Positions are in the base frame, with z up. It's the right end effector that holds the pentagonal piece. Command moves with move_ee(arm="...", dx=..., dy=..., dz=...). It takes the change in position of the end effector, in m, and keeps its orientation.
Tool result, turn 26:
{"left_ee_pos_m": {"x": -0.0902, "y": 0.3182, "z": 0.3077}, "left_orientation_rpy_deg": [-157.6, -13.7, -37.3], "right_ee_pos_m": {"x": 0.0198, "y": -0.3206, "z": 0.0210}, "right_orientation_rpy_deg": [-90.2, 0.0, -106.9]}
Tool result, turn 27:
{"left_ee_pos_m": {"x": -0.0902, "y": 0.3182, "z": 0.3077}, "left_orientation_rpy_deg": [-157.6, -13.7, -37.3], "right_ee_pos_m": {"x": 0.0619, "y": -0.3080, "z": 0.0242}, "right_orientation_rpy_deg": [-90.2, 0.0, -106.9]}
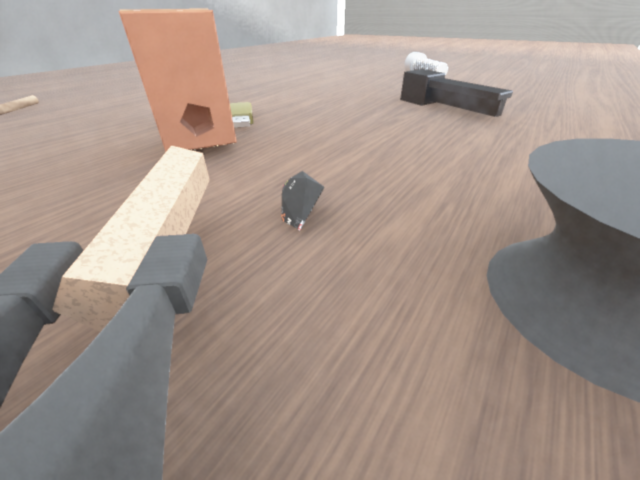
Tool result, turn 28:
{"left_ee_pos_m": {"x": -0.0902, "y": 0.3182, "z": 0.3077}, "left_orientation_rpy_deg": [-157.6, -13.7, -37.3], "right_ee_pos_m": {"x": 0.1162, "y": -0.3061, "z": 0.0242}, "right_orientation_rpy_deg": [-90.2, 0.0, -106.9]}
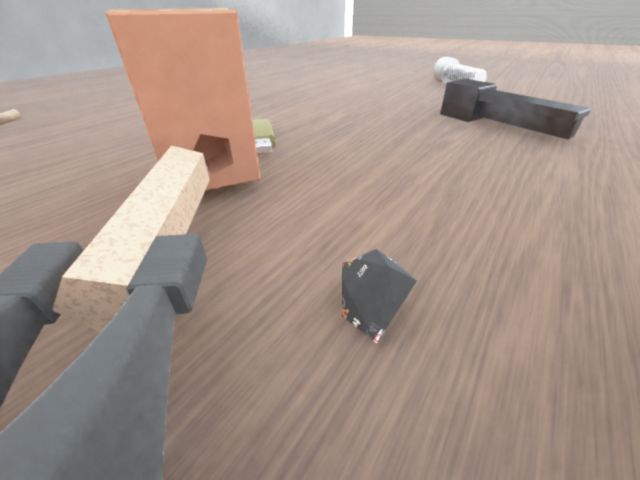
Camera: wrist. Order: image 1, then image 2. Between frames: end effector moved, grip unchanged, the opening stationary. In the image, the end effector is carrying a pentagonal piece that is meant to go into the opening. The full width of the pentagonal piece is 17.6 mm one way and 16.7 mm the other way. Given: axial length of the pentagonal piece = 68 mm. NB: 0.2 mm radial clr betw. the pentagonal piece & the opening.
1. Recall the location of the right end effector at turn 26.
{"x": 0.0198, "y": -0.3206, "z": 0.0210}
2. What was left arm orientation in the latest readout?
[-157.6, -13.7, -37.3]
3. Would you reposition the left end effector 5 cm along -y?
move_ee(arm="left", dx=0.0000, dy=-0.0500, dz=0.0000)
